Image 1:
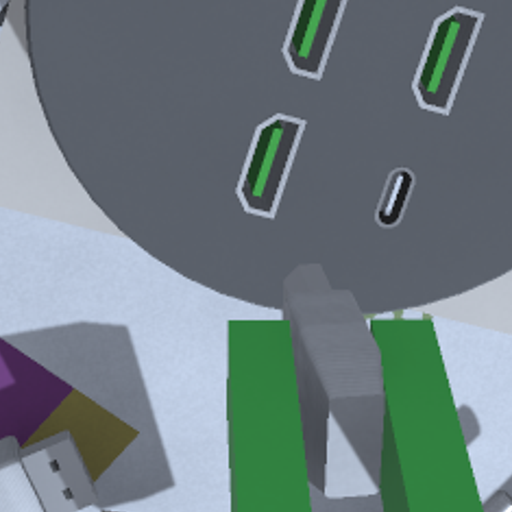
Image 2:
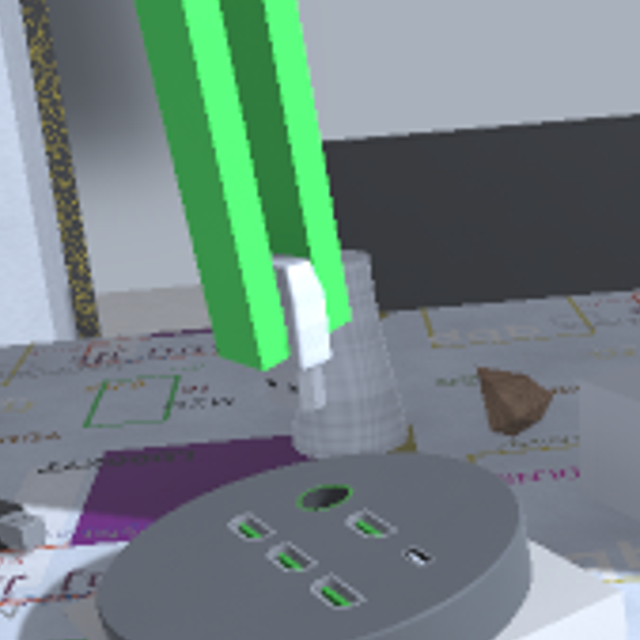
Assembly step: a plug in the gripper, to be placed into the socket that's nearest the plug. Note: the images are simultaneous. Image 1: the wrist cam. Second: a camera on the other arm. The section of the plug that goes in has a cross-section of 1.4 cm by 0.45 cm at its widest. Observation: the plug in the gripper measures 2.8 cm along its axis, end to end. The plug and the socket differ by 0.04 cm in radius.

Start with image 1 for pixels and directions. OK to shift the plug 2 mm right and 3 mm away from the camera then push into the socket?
No. That move goes the wrong way. Tilt the plug's rear end 3° left and 5° towards the camera, pivoting on its leading end. Roll it 17° clockwise, as seen from its rear end. Shift the plug 2 mm right and 3 mm towards the camera. Then guide it straight in.
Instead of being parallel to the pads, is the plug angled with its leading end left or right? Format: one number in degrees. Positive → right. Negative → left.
-8
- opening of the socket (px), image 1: (268, 164)
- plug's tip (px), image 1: (299, 313)
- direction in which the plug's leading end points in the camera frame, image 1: [-0.15, -0.36, 0.92]
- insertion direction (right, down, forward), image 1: [-0.07, -0.29, 0.95]
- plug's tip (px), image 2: (293, 403)
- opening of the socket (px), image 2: (334, 592)
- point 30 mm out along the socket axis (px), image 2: (303, 464)
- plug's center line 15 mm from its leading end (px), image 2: (284, 328)
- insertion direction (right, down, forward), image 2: [0.19, 0.85, 0.49]
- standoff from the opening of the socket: 44 mm
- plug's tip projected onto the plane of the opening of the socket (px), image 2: (341, 598)
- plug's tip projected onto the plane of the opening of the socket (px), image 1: (260, 184)
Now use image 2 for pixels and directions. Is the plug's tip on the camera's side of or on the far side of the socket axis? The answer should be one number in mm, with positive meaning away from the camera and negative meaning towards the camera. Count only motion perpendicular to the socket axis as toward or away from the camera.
-3
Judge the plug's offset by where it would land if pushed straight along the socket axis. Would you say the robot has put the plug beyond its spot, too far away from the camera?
No
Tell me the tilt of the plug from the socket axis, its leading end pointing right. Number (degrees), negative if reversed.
-6
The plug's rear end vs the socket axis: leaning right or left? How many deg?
6° right
